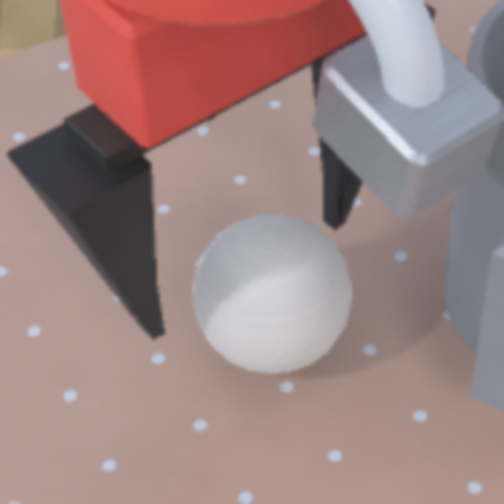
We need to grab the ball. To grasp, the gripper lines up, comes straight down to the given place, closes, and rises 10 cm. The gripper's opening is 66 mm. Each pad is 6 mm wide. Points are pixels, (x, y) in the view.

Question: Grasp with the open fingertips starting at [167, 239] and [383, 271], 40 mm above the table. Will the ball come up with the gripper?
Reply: No
